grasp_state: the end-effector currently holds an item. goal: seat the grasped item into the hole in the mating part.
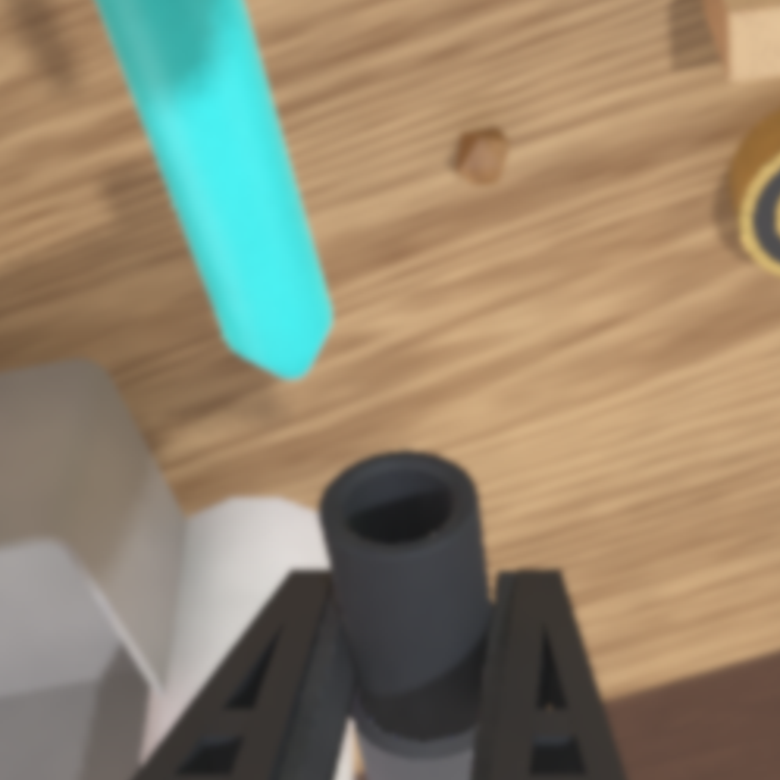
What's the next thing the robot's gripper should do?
Tilt the item's back end 3.5 degrees right and 9.9 degrees away from the camera, pivoting on its tip. Shift the item 6.3 mm right and 9.7 mm away from the camera. Then push it straight in.
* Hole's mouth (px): (398, 500)
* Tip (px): (293, 365)
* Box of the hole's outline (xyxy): [342, 463, 453, 538]
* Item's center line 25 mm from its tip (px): (198, 83)
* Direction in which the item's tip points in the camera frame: [0.01, 0.51, 0.86]
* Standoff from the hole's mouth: 24.1 mm
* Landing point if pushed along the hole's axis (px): (343, 585)
